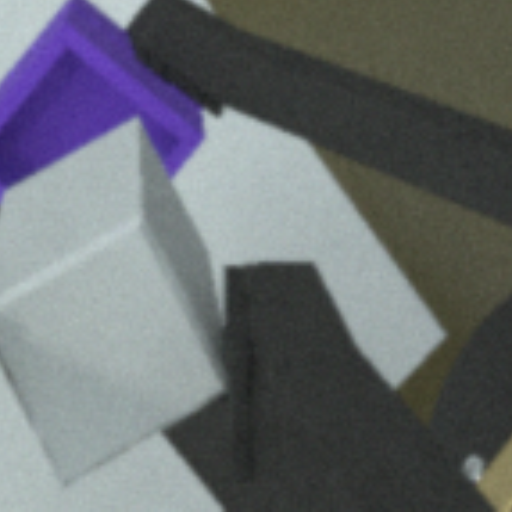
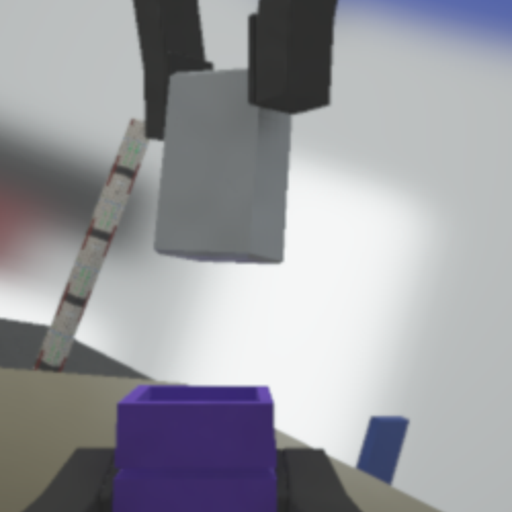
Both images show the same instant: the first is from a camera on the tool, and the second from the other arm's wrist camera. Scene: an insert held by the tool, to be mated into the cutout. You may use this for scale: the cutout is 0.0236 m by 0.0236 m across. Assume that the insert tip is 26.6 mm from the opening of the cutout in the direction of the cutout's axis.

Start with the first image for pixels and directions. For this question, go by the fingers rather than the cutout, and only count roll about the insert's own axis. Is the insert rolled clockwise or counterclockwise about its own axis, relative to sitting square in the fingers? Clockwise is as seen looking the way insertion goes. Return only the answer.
Counterclockwise
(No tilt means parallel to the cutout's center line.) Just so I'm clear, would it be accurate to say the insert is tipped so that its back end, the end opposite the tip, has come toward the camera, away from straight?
Yes
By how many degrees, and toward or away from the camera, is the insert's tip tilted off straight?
3.6 degrees, away from the camera.
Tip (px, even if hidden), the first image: (106, 219)
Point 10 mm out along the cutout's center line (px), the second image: (201, 342)
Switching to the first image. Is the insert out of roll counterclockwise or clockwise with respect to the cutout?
Clockwise
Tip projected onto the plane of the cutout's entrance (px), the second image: (220, 396)
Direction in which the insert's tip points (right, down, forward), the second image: [-0.07, 0.97, -0.24]
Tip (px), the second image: (221, 260)
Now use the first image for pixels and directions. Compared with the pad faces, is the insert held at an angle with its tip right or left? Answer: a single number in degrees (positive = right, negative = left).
-2.3
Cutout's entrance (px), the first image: (77, 151)
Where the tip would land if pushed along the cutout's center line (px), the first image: (115, 148)
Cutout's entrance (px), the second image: (200, 393)
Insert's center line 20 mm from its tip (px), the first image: (105, 280)
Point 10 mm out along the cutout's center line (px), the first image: (72, 175)
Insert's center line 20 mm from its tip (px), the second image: (228, 165)
